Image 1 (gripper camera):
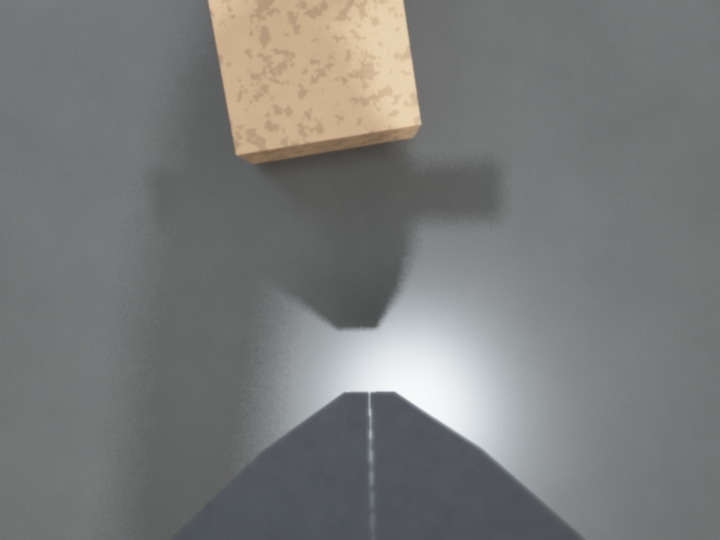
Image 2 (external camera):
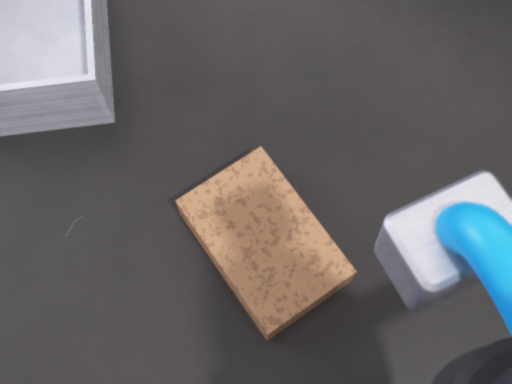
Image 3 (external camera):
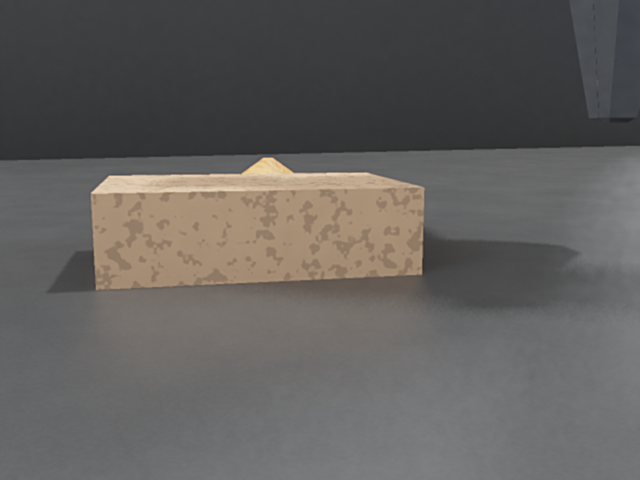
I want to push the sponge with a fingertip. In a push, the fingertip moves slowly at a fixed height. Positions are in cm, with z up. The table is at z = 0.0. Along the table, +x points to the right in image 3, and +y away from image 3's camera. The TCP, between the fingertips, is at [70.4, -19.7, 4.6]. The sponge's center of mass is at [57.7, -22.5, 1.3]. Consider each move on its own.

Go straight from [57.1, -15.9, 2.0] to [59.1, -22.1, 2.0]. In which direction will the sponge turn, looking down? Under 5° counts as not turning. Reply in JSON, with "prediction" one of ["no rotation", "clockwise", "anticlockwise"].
{"prediction": "clockwise"}

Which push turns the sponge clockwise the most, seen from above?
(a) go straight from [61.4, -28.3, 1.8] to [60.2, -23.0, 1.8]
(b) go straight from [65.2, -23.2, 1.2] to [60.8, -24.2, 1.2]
(b)

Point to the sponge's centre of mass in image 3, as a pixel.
[253, 221]
